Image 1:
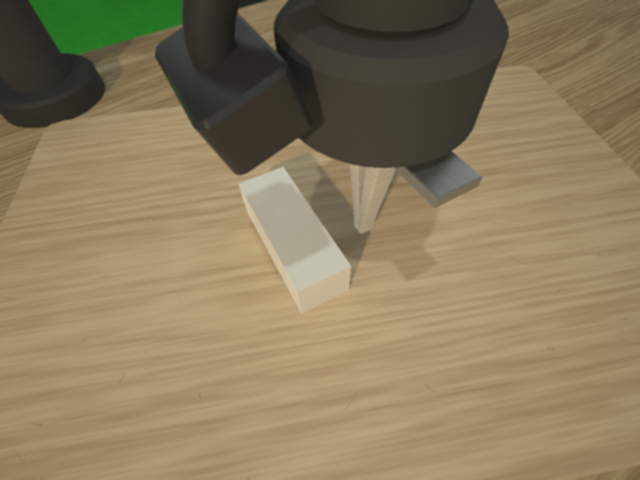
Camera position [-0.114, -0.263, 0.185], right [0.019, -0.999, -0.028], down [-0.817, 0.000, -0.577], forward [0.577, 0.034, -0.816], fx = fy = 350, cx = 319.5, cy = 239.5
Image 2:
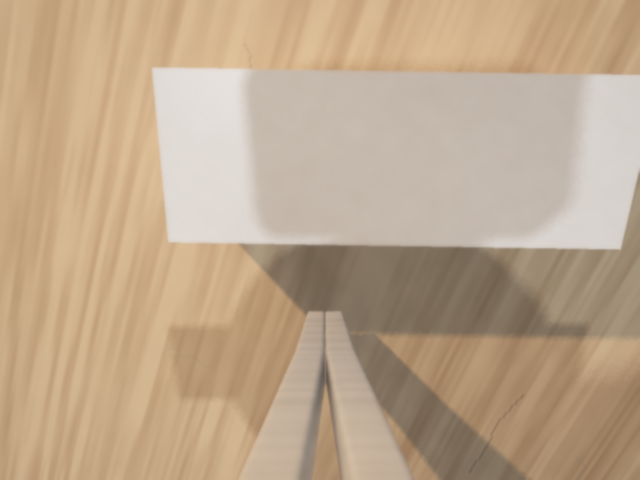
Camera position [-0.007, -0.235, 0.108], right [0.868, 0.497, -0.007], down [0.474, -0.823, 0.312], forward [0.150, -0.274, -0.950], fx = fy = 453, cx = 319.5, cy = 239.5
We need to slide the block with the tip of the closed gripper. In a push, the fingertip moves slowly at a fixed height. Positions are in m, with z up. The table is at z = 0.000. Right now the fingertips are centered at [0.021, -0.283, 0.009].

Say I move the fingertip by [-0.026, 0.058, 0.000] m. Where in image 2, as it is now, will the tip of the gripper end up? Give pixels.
[357, 51]

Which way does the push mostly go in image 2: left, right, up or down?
up

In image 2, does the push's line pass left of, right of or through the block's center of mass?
Left of it

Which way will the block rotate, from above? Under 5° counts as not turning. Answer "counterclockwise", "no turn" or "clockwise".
clockwise
